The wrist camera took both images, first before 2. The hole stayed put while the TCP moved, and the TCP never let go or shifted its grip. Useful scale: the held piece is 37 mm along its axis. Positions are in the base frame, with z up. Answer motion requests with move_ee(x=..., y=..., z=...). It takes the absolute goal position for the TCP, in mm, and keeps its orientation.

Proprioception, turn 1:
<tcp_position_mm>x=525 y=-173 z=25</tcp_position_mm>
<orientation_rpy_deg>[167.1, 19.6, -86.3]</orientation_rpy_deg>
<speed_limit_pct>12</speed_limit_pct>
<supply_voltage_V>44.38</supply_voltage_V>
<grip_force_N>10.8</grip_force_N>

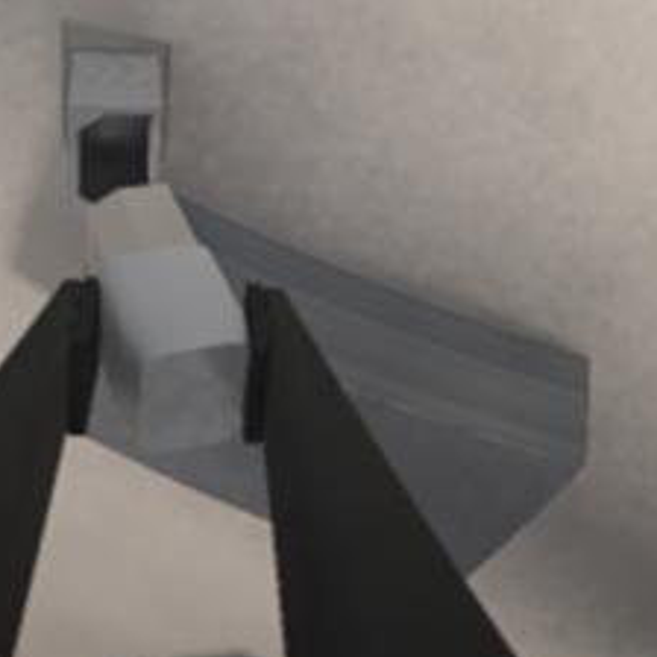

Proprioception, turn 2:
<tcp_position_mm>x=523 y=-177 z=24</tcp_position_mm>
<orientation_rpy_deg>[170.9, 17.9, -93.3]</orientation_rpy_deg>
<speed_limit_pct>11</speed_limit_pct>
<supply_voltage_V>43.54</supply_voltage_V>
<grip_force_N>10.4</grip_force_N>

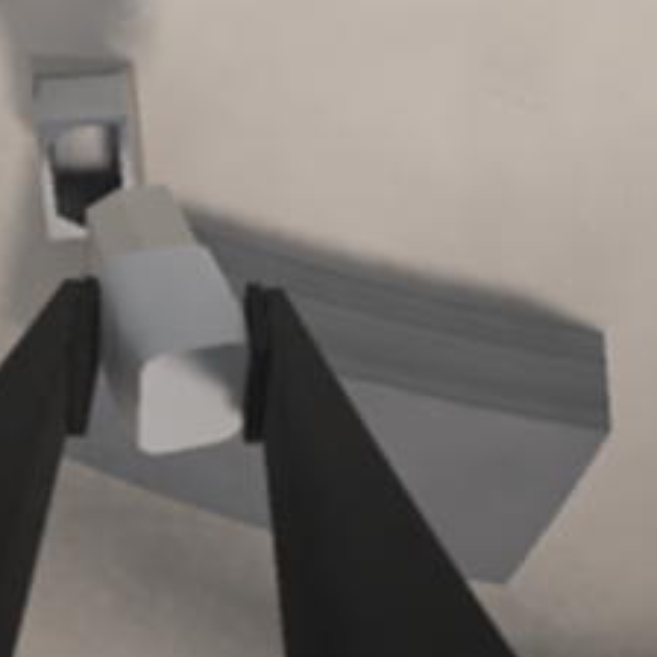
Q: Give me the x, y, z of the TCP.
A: x=523 y=-177 z=24
